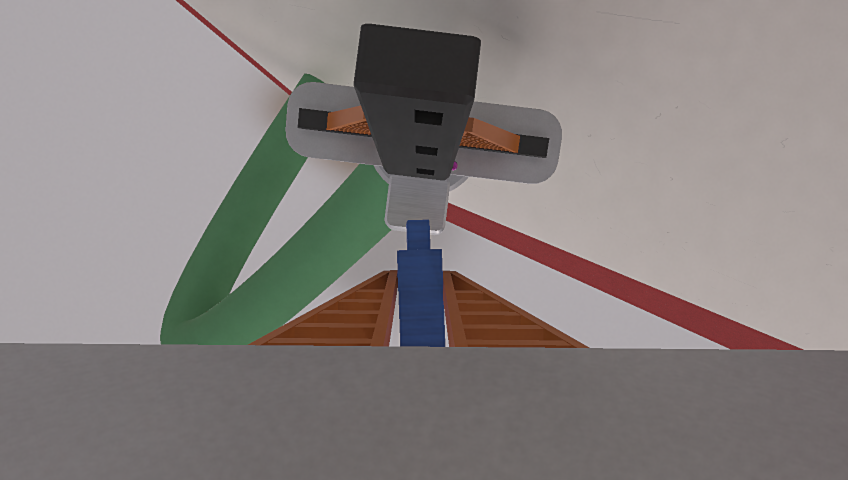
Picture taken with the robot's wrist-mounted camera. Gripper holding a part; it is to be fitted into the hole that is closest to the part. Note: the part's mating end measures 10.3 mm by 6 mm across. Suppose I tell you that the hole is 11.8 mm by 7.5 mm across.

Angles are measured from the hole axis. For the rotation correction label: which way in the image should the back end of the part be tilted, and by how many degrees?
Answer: Left, 9.0°
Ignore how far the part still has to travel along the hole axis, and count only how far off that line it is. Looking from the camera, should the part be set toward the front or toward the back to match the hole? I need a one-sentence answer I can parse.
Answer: It should be set toward the front.
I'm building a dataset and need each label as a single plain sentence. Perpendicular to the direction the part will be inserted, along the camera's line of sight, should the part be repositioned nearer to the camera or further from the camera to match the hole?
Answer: It should be repositioned nearer to the camera.
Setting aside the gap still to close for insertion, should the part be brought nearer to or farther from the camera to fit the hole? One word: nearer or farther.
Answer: nearer
